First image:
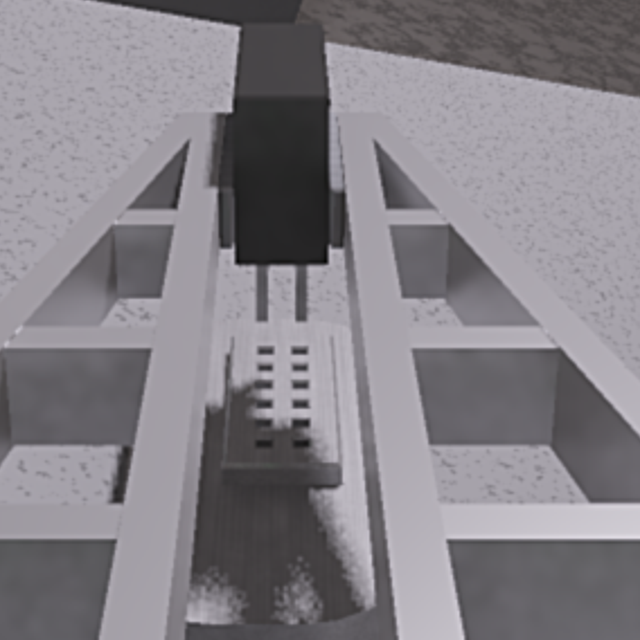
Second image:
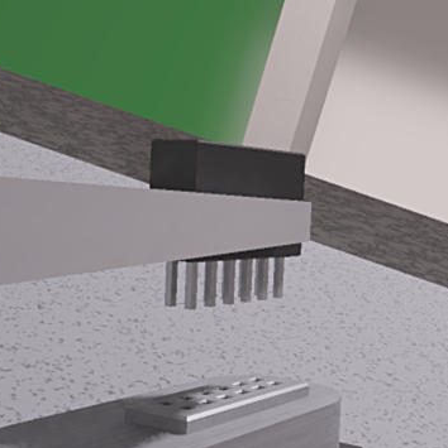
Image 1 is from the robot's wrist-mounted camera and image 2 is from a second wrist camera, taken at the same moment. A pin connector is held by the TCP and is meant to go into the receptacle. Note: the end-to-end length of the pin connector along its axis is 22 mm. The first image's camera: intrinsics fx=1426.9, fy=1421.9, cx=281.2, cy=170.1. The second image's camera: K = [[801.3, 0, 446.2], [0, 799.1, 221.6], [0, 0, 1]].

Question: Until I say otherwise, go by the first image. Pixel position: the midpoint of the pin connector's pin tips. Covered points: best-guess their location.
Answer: x=281, y=276
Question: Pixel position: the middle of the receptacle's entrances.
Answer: x=282, y=393
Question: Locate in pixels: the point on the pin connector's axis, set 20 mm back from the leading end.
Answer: x=281, y=74
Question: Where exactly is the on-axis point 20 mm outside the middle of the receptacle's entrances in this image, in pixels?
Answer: x=282, y=205
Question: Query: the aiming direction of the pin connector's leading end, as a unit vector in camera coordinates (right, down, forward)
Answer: [0.00, 0.93, 0.37]
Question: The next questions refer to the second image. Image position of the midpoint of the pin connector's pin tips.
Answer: x=227, y=301
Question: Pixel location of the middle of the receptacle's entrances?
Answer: x=224, y=392
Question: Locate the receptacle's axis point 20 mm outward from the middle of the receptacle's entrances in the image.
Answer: x=230, y=250
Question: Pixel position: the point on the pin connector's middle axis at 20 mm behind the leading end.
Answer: x=233, y=158
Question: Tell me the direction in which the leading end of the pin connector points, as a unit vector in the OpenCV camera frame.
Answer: [-0.05, 1.00, 0.02]
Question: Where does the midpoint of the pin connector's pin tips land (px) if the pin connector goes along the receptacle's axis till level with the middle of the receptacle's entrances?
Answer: x=223, y=392
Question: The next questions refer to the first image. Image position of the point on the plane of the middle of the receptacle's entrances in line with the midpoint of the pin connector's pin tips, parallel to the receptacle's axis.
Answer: x=281, y=394
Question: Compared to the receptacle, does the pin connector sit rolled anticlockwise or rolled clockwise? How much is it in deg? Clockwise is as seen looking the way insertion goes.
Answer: 0°
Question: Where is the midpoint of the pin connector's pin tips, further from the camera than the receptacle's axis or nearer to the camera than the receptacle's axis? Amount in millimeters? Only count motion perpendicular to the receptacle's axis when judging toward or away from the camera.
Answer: Nearer, 0.2 mm
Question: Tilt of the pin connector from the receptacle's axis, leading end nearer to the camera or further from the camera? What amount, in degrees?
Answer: 0°
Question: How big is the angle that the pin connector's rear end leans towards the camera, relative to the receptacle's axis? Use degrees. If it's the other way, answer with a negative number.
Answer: 0
